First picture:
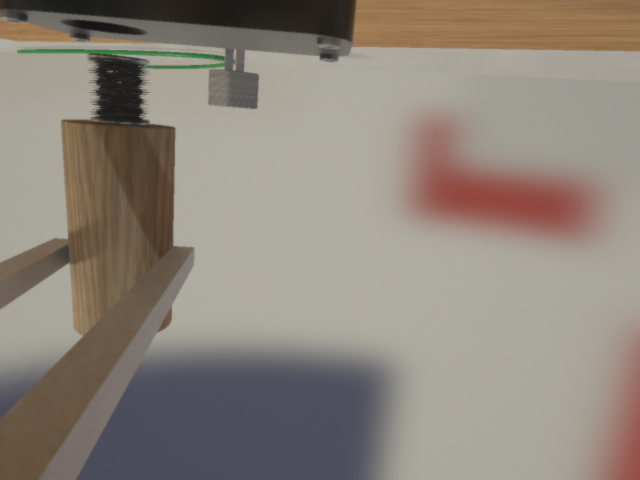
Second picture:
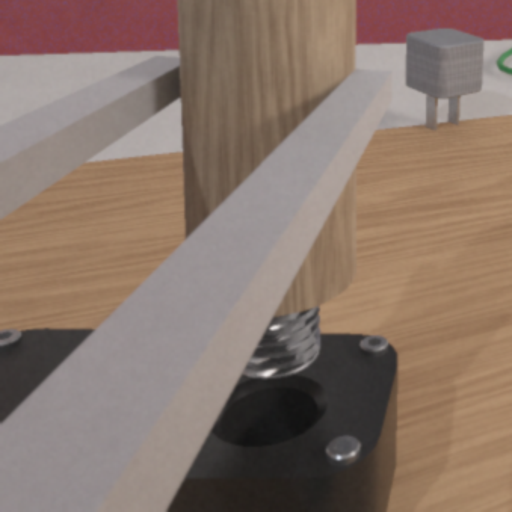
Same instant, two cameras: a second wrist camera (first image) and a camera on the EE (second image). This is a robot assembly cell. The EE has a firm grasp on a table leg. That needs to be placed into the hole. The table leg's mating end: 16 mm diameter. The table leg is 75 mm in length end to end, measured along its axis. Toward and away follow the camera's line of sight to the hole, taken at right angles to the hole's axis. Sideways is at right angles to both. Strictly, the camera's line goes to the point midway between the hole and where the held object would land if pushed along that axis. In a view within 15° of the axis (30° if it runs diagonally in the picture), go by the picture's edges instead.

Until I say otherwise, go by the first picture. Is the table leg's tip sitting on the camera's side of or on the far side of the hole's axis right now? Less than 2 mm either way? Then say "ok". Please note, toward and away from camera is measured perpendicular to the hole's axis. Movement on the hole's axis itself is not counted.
far side

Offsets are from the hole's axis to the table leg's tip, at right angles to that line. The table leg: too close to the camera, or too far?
Too far

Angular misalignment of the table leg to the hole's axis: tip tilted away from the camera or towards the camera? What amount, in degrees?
towards, 0.2°

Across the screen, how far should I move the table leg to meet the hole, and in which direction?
3.0 mm to the left

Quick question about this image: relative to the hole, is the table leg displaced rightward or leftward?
It's displaced rightward.
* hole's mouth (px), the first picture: (105, 27)
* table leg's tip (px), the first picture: (119, 57)
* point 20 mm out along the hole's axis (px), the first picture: (107, 110)
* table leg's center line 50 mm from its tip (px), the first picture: (122, 240)
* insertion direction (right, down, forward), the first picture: [0.08, -0.97, -0.25]
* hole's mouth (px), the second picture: (269, 408)
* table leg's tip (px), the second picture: (276, 356)
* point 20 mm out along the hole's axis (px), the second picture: (267, 310)
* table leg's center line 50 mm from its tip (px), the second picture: (271, 103)
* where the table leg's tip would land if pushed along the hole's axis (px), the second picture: (276, 385)
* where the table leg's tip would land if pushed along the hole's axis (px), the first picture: (118, 32)
